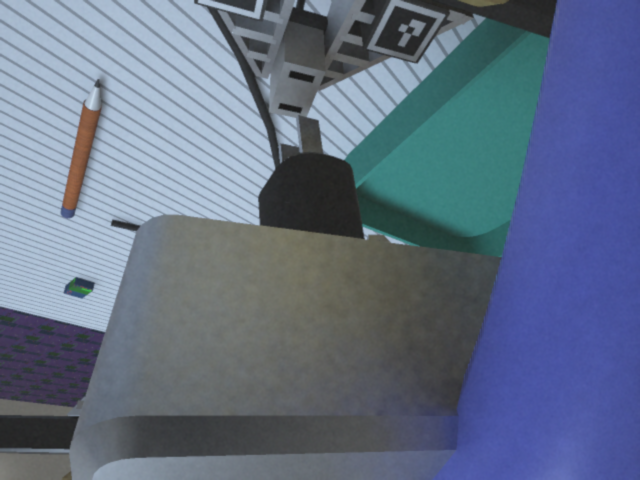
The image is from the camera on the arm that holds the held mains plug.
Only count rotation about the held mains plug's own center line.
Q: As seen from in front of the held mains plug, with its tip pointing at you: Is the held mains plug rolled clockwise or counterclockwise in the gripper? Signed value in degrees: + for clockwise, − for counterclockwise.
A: -26
